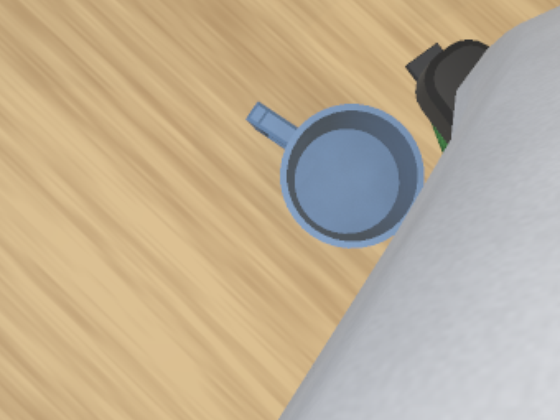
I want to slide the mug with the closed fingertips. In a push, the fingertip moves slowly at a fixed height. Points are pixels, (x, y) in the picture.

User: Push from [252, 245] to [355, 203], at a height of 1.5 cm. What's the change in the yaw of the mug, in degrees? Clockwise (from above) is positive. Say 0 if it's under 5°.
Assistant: -21
